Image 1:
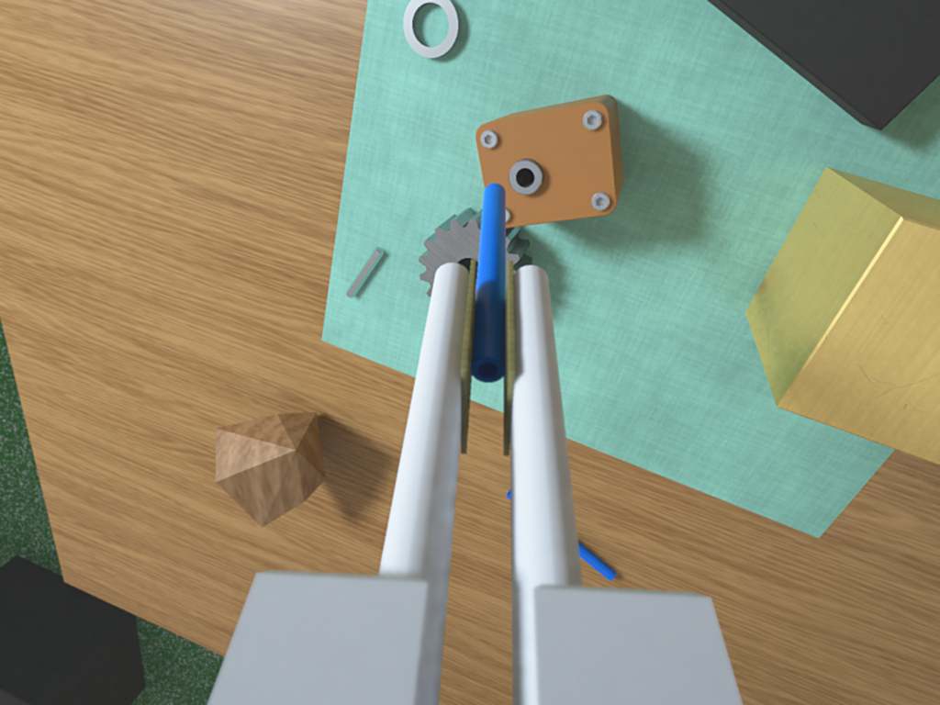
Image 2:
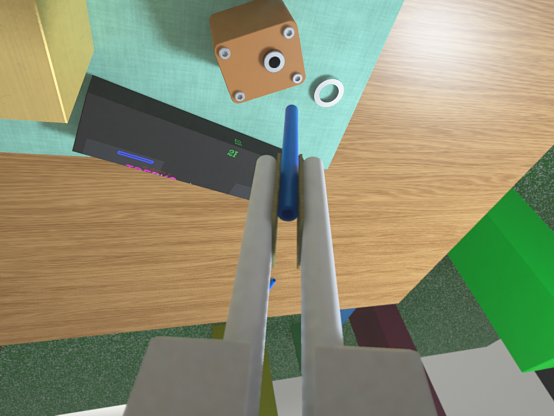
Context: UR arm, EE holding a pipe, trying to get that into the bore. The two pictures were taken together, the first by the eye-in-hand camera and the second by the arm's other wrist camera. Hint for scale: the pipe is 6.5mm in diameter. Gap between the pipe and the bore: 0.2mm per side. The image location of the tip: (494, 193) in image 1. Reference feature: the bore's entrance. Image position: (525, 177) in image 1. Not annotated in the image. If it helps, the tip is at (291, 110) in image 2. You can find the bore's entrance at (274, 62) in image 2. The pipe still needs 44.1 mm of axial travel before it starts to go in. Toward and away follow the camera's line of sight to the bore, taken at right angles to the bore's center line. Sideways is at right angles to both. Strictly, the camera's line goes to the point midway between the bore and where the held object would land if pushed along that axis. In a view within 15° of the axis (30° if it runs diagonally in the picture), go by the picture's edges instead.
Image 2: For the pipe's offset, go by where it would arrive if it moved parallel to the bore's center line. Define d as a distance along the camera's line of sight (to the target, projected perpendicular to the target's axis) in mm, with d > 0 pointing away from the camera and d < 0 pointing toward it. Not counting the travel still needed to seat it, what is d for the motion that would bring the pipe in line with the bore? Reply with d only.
-3.1
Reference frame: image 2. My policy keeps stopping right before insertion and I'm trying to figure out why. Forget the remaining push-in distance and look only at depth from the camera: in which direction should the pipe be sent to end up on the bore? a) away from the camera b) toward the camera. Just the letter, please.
b
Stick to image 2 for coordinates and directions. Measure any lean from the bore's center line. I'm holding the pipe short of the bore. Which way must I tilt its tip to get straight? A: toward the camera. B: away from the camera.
A
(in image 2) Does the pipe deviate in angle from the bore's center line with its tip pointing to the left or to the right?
right
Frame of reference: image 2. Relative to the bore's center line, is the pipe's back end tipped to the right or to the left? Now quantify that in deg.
left, 9.0 deg
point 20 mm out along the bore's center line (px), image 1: (512, 188)
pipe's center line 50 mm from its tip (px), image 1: (491, 285)
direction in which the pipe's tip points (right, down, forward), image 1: [0.05, -0.62, 0.78]
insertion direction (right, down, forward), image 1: [0.29, -0.44, 0.85]
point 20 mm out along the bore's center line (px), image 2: (281, 80)
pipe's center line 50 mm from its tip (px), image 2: (289, 164)
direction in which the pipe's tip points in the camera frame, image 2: [0.05, -0.62, 0.78]
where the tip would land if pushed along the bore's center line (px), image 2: (274, 68)
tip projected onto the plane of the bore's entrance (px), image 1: (525, 168)
